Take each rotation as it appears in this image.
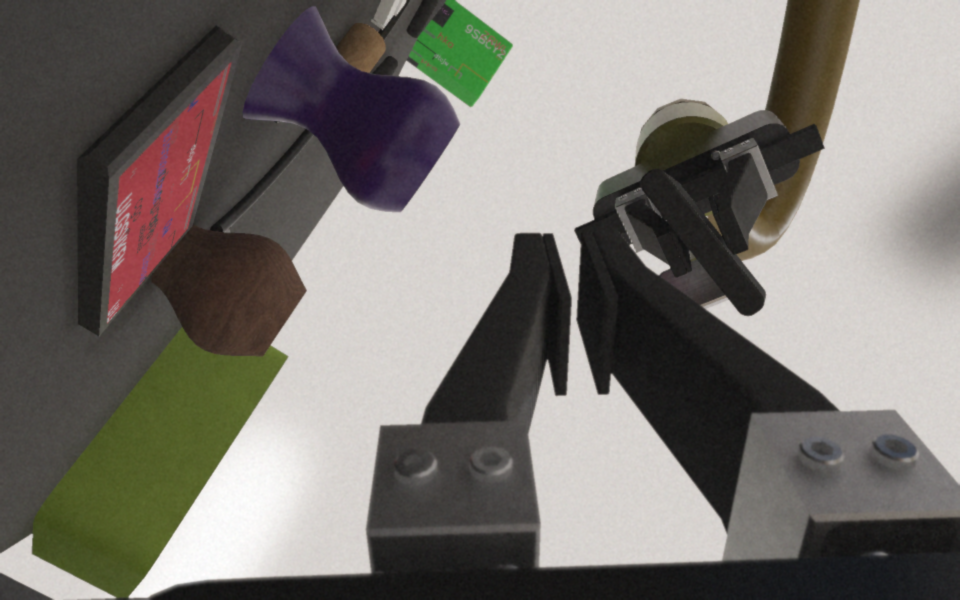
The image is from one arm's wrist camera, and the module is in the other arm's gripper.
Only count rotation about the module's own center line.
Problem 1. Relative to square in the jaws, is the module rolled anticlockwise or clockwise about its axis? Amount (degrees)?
Anticlockwise, 15.5 degrees

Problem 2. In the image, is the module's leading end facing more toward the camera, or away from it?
Toward
